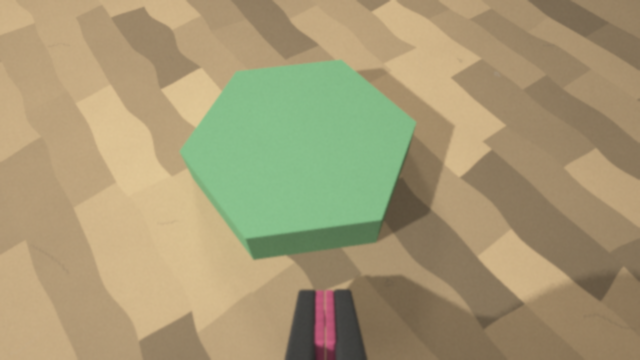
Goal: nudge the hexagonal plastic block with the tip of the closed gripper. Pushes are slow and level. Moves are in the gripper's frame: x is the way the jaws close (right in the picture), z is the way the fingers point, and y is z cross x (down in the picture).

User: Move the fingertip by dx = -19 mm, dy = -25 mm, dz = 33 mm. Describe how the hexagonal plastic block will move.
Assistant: It slides, and turns clockwise by about 20° (seen from above).
